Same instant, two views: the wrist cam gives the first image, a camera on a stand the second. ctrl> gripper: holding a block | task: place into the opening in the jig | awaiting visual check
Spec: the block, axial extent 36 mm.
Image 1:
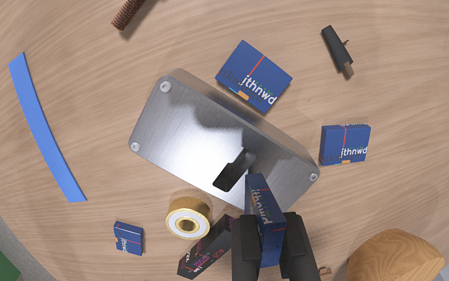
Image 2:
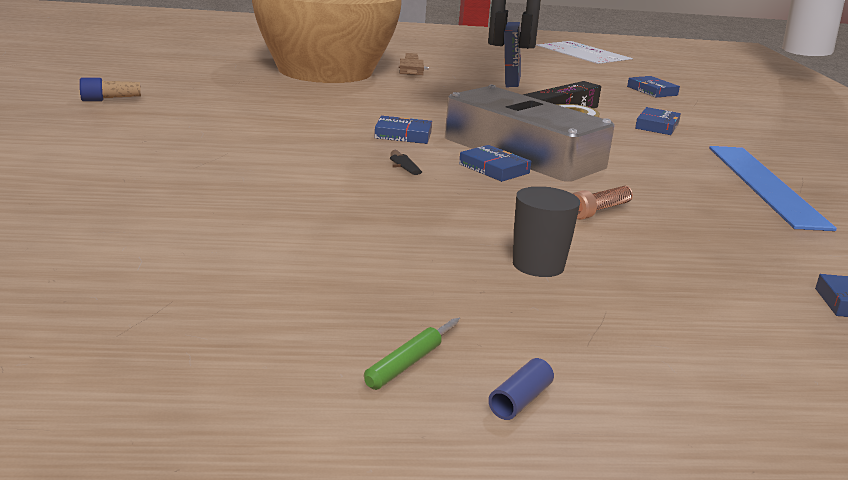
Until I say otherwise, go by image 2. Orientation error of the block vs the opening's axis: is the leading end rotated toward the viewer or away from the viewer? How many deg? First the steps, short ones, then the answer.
If it were straight, the block would be seen about 76° from end-on
It's seen about 74° from end-on
Its back end leans 76 - 74 = 2° toward the viewer, so its leading end points away from the viewer
So: away, 2°
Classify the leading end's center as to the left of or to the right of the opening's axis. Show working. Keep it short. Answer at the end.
Leading end at (513, 81), opening at (524, 105)
Gap along the axis ≈ 13.6 mm
Pushed straight in, it lands at (510, 101)
Its miss has a component of 14.1 px to the left
Scale that way ≈ 1.51 px/mm
Offset = 14.1 / 1.51 = 9.3 mm
So: left
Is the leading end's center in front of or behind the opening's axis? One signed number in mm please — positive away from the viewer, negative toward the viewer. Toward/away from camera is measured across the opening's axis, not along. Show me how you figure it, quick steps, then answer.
Image 2: leading end at (513, 81), opening at (524, 105)
Image 1: leading end at (252, 195), opening at (233, 171)
Let g be the gap along the axis, d the offset away from image 2's camera, and s the offset to the right in image 2
s ≈ -9.3 mm
In image 2 it looks 14.9 mm out along the axis: 0.97 g + 0.26 d = 14.9
In image 1 it looks 13.3 mm out along the axis: 0.54 g + 0.84 d + 0.01 s = 13.3
Solving: g = 13.4 mm, d = 7.3 mm
So: 7.3
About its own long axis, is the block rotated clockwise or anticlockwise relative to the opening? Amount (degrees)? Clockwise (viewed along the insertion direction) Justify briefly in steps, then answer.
Across its leading end, its midline runs from (506, 81) to (519, 81)
Matched to the opening, that would run from (508, 80) to (518, 82)
So it's rolled about 34° anticlockwise
So: anticlockwise, 34°
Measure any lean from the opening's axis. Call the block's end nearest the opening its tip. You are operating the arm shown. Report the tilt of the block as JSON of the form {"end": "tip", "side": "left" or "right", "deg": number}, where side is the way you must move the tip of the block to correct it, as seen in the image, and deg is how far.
{"end": "tip", "side": "left", "deg": 8}
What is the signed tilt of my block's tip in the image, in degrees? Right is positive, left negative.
8°
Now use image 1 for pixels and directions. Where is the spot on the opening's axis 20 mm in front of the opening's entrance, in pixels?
(234, 193)
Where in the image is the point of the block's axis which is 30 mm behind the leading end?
(268, 236)
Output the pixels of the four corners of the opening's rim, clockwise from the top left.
(240, 145), (258, 155), (227, 193), (210, 184)
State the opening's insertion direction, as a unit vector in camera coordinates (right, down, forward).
[0.02, -0.42, 0.91]
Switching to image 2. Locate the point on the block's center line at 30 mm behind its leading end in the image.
(512, 36)
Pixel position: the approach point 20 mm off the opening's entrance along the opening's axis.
(528, 75)
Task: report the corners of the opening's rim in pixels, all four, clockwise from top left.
(503, 106), (531, 100), (544, 104), (517, 111)
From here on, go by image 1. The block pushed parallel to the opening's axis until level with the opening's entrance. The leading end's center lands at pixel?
(250, 180)
